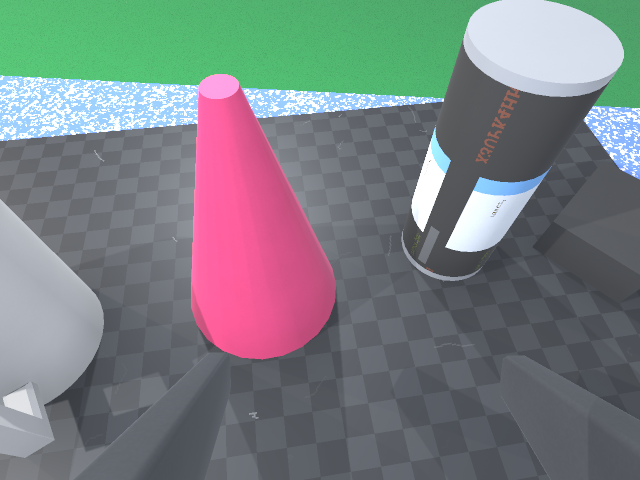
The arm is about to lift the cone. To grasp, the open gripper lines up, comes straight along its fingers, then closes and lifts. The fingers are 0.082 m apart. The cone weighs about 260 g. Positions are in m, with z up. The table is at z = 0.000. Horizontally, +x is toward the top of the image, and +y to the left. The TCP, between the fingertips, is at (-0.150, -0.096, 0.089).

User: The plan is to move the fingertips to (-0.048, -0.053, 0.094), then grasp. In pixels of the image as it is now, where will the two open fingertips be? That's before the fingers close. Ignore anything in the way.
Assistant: (156, 126) and (348, 129)

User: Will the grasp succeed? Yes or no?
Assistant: Yes
